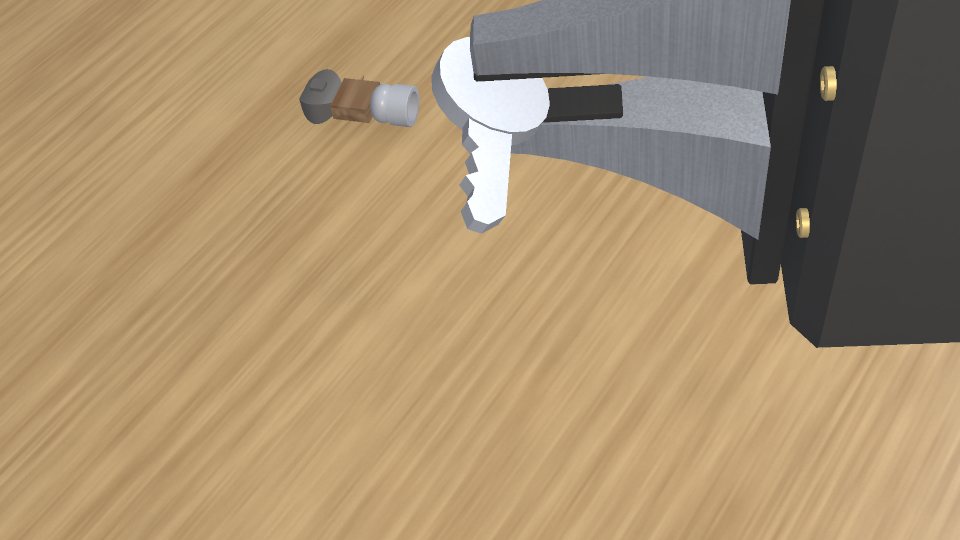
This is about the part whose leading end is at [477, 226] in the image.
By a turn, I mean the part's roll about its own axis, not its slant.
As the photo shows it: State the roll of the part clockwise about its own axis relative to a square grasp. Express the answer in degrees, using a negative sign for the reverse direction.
30
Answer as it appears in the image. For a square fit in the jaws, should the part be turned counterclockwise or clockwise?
counterclockwise
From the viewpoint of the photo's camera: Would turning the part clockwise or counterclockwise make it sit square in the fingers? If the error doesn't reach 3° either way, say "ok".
counterclockwise
